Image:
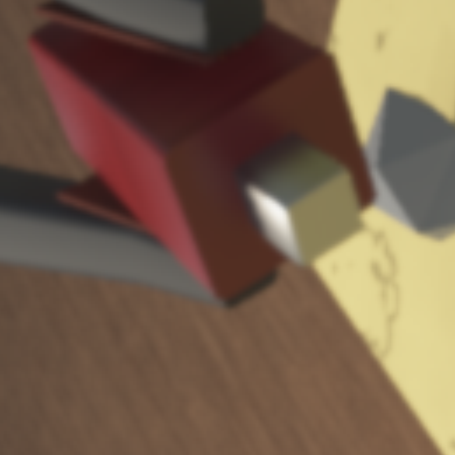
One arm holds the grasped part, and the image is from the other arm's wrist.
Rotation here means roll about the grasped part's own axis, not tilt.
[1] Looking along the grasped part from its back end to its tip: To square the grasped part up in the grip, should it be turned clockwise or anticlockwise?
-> Anticlockwise

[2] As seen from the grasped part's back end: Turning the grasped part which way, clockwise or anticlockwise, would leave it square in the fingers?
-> Anticlockwise

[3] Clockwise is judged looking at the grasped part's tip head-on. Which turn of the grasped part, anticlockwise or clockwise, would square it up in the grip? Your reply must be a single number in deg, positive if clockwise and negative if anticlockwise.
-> 16

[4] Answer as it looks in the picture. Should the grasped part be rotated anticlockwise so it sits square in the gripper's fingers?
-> No
